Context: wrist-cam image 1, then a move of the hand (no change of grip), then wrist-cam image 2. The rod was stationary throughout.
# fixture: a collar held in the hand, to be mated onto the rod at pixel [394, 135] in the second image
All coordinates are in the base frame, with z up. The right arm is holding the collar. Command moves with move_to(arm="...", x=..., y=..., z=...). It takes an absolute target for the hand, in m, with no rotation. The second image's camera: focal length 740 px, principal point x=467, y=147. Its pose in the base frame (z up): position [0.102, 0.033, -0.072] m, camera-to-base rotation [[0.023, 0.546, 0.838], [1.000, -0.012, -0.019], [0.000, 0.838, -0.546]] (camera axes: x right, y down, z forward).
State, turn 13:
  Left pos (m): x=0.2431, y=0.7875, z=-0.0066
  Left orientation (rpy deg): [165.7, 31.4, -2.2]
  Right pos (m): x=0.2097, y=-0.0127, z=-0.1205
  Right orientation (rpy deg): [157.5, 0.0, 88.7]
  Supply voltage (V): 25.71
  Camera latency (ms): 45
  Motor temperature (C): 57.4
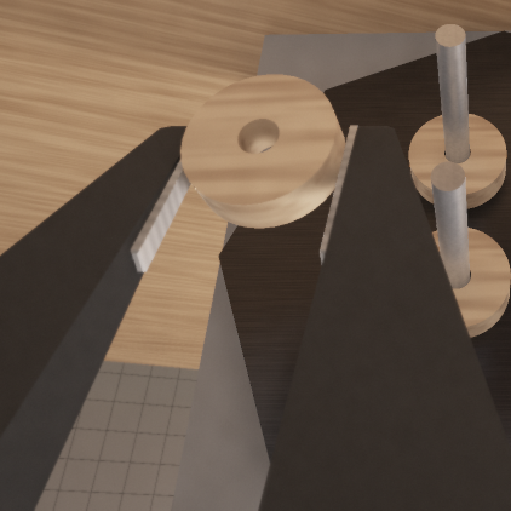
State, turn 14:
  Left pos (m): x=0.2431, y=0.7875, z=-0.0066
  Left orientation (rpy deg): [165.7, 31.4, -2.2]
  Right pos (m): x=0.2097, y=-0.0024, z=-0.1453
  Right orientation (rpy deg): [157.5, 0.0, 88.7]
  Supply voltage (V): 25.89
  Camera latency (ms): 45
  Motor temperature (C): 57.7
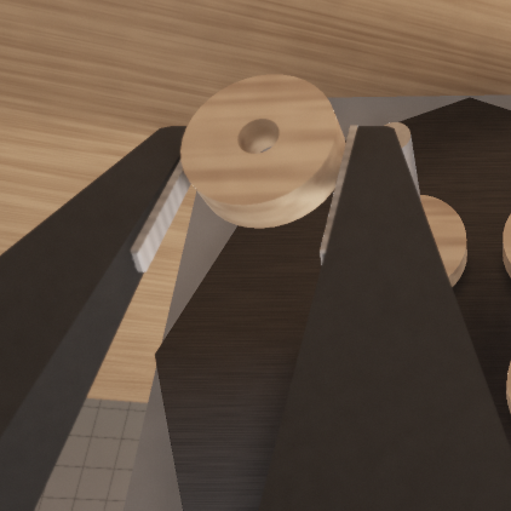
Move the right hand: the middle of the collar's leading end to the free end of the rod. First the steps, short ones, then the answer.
Now at x=0.2097, y=-0.0024, z=-0.1453
Move by x=0.0095, y=0.0189, z=-0.0115
x: 0.2097 + 0.0095 = 0.2192
y: -0.0024 + 0.0189 = 0.0165
z: -0.1453 - 0.0115 = -0.1568
Answer: move_to(arm="right", x=0.2192, y=0.0165, z=-0.1568)
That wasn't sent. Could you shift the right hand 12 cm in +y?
move_to(arm="right", x=0.2097, y=0.1176, z=-0.1453)
